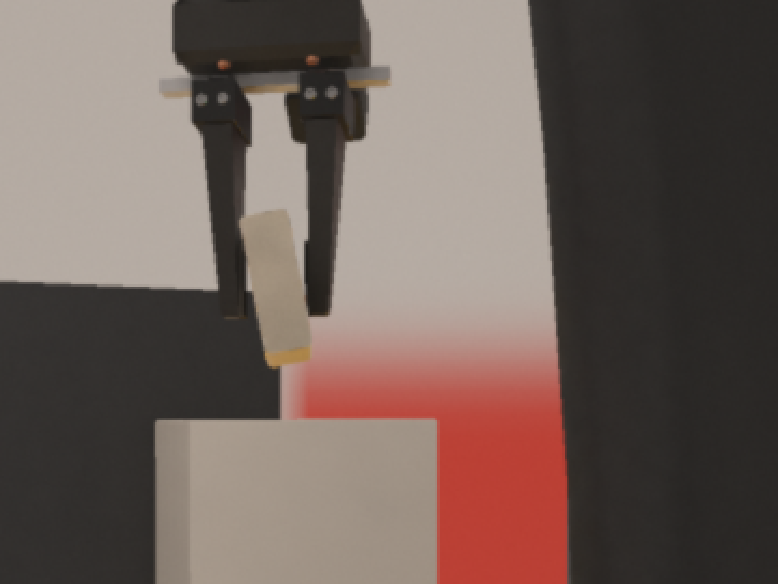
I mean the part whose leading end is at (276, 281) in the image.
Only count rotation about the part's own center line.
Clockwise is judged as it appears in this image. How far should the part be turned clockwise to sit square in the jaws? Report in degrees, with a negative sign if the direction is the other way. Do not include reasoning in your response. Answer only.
11
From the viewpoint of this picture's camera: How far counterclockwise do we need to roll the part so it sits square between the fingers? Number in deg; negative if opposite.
-11
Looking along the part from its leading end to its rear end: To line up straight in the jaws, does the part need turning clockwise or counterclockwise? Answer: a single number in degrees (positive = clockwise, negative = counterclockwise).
11
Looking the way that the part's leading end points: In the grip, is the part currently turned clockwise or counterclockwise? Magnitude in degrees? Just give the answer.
11° clockwise
